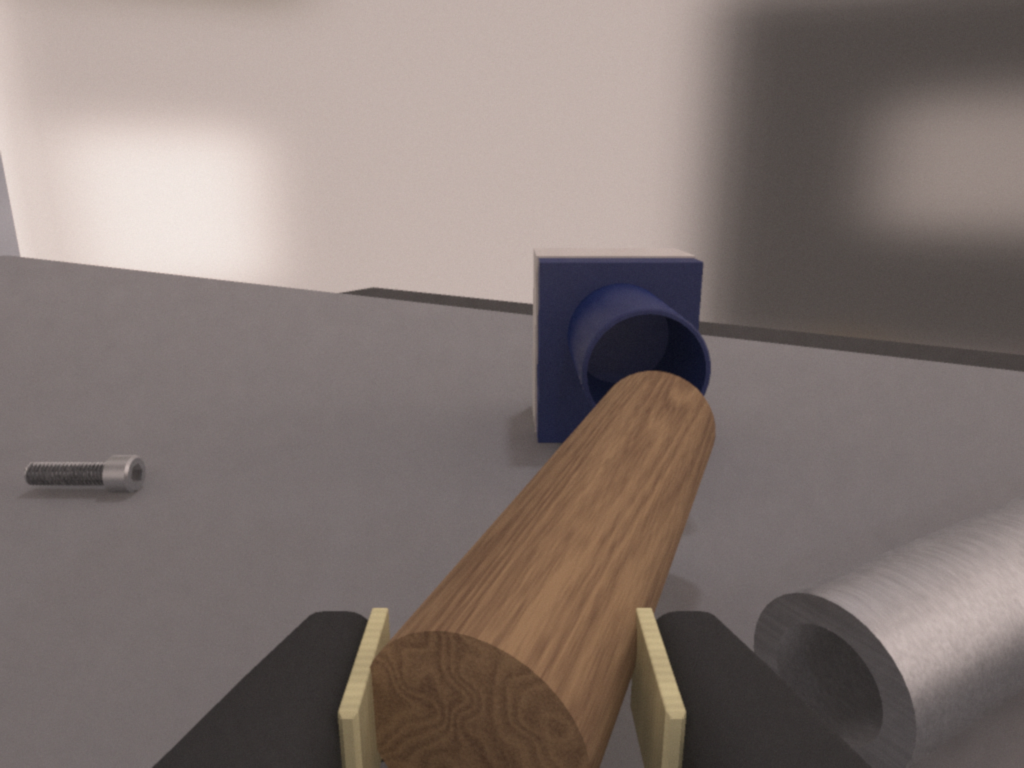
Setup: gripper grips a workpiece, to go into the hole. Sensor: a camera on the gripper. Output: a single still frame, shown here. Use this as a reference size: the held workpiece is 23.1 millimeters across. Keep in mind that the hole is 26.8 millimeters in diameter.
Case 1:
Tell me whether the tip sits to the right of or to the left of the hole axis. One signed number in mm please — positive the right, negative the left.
-1.9
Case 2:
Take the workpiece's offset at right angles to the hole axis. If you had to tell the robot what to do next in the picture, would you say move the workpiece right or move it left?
I'd say move it right.
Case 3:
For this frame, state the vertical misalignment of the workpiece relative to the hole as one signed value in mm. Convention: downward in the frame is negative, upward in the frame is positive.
-5.4 mm
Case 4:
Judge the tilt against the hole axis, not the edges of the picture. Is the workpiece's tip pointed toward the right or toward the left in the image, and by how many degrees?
Toward the right, 23°
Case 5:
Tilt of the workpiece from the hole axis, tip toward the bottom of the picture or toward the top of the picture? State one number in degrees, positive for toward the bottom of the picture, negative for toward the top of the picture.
-2
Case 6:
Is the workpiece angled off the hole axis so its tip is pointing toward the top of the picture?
Yes
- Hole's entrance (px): (646, 373)
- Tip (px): (655, 427)
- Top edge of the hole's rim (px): (649, 314)
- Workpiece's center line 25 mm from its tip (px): (625, 478)
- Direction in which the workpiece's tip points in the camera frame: [0.38, -0.29, 0.88]
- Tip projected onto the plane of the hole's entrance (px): (636, 396)
